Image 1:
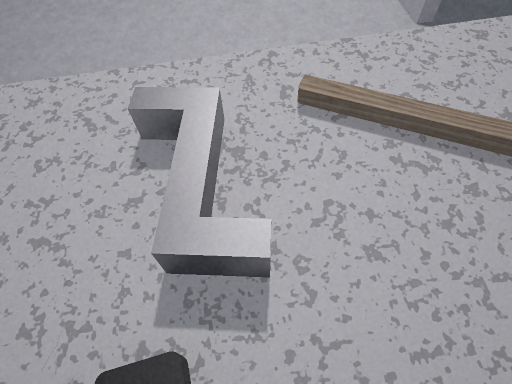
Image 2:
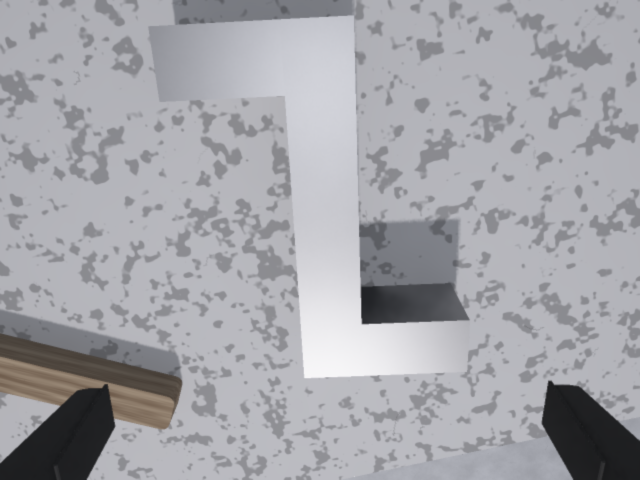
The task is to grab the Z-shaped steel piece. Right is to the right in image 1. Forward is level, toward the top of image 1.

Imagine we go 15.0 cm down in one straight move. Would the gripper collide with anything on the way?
Yes
